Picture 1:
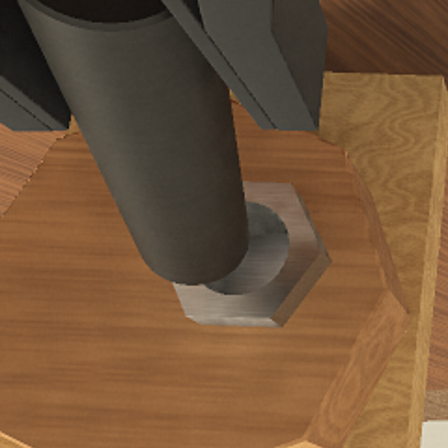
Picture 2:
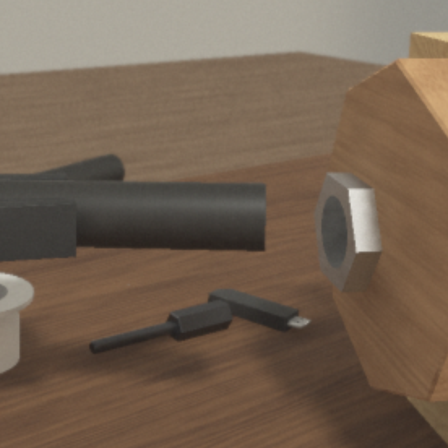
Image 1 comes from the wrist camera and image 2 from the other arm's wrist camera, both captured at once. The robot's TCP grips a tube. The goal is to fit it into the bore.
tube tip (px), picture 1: [194, 236]
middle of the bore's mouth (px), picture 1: [239, 247]
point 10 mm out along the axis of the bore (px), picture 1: [222, 233]
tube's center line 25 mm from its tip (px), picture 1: [179, 187]
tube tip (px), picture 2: [265, 217]
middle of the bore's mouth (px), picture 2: [333, 231]
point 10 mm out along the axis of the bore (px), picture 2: [304, 232]
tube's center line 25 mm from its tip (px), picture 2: [187, 215]
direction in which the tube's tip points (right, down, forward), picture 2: [0.99, 0.01, -0.11]
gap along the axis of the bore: 0.023 m
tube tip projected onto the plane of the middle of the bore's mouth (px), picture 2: [334, 215]
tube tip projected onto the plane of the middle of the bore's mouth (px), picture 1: [236, 270]
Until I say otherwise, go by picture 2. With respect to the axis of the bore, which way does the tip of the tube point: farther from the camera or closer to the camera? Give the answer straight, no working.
closer
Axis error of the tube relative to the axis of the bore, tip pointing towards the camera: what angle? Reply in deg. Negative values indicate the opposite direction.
17
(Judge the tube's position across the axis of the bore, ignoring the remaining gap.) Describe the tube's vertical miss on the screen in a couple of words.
Too far up
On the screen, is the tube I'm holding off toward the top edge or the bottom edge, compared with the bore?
top
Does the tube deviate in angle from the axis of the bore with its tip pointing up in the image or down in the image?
down
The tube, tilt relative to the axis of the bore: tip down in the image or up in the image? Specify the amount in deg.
3° down
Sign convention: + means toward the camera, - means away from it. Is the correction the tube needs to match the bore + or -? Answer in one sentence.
The correction is -.
